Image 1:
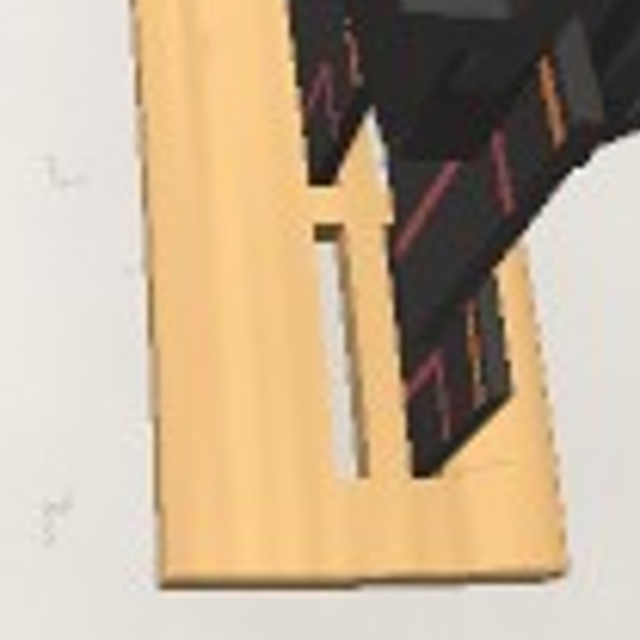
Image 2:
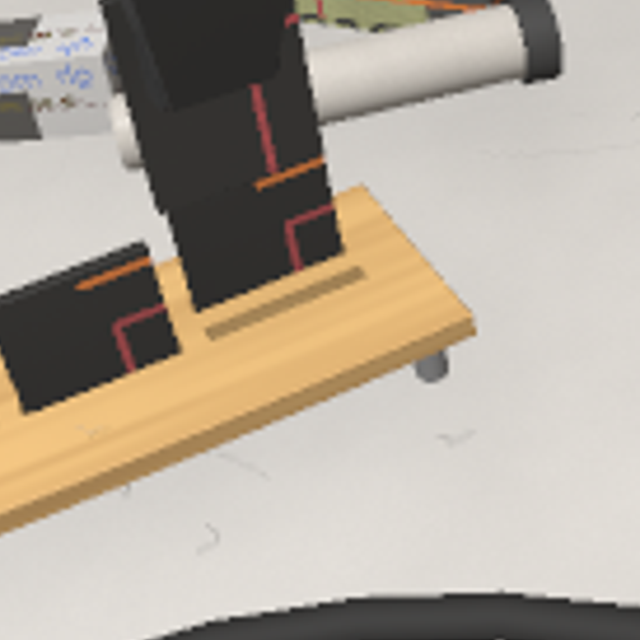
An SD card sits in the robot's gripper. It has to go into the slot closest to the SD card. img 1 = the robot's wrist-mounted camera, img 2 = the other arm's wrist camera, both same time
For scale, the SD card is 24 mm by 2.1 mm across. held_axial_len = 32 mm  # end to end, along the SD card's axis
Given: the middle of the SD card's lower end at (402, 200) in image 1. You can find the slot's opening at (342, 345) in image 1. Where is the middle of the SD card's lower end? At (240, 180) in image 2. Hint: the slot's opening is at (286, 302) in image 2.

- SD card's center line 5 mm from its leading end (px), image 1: (421, 168)
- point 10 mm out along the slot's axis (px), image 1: (371, 300)
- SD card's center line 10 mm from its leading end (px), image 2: (226, 119)
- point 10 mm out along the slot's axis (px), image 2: (272, 249)
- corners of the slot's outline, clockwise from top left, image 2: (202, 328), (359, 265), (368, 276), (210, 341)
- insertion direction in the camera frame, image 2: [0.10, 0.83, 0.55]
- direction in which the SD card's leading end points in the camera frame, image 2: [0.10, 0.83, 0.54]
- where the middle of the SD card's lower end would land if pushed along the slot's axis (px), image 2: (274, 312)
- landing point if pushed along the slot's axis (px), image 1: (328, 322)
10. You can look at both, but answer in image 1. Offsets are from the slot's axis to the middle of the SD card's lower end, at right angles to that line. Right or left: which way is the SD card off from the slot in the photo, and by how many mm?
Left, 1.0 mm
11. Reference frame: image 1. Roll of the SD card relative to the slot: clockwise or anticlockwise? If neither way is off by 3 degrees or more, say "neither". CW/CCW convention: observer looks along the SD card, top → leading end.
neither
